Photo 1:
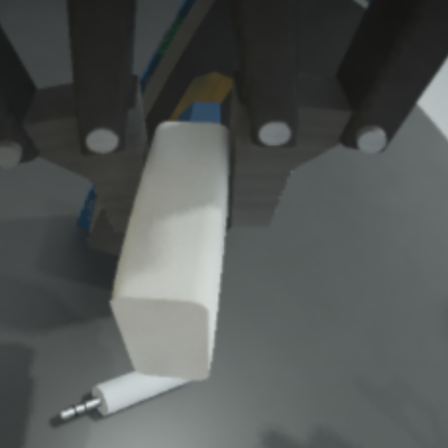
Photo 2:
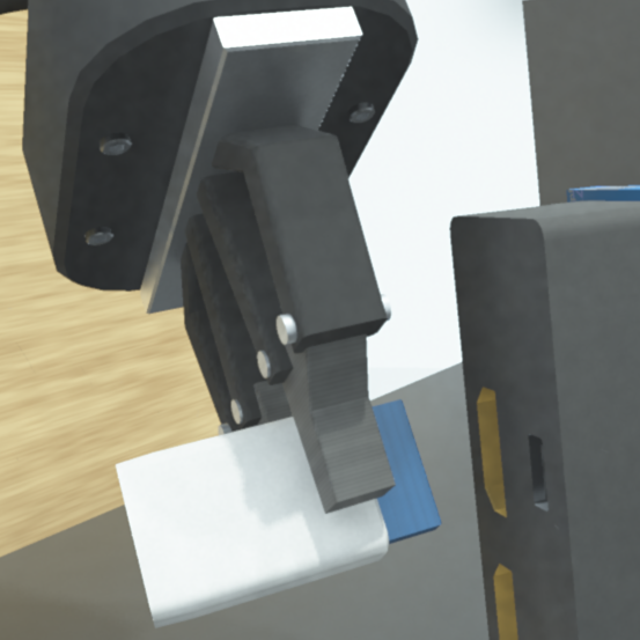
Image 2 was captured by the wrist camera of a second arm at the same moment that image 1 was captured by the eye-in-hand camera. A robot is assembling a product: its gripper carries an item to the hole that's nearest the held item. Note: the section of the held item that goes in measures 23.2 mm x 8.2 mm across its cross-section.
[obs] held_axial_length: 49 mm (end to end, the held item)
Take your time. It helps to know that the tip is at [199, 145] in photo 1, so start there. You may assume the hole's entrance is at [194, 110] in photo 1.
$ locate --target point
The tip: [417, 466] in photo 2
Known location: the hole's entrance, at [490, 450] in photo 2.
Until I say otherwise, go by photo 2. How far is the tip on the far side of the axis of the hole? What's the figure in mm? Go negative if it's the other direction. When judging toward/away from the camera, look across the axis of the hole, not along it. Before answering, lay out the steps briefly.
Photo 2: tip at [417, 466], hole at [490, 450]
Photo 1: tip at [199, 145], hole at [194, 110]
Let g be the gap along the axis, d the offset away from photo 2's camera, and s the offset downward in photo 2
s ≈ 0.0 mm
In photo 2 it looks 13.2 mm out along the axis: 0.92 g + 0.39 d = 13.2
In photo 1 it looks 1.2 mm across the axis (right is positive): -0.99 d - 0.17 s = 1.2
Solving: g = 14.9 mm, d = -1.2 mm
=> -1.2

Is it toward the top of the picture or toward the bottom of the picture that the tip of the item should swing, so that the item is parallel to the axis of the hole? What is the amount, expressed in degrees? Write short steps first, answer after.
Tip at [417, 466]
30 mm back along its center line: [250, 513]
If it were straight, that would be at [250, 502]
The difference has a component of 11.3 px toward the bottom of the picture
At about 6.02 px/mm, that's 11.3 / 6.02 = 1.9 mm
Its tail end leans asin(1.9 / 30) = 4° that way, so its tip points toward the top of the picture
=> 4° down

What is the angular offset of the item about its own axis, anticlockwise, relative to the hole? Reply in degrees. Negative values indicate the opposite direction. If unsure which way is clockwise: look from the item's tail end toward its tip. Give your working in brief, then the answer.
Across its tip, its midline runs from [398, 405] to [437, 528]
Matched to the hole, that would run from [405, 403] to [429, 527]
So it's rolled about 28° anticlockwise
=> 28

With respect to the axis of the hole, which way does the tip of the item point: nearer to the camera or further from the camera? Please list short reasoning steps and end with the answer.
Tip at [417, 466]
30 mm back along its center line: [250, 513]
If it were straight, that would be at [250, 502]
The difference has a component of 3.3 px further from the camera
At about 1.17 px/mm, that's 3.3 / 1.17 = 2.8 mm
Its tail end leans asin(2.8 / 30) = 5° that way, so its tip points nearer to the camera
=> nearer
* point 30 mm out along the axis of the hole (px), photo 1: [193, 187]
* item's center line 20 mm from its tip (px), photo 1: [188, 208]
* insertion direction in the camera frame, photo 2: [0.90, -0.14, 0.42]
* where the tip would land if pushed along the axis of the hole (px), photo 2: [493, 449]
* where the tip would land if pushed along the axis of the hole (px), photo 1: [199, 111]

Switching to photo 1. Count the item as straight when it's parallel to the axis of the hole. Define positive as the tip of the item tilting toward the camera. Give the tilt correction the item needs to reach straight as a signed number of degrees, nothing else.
-3
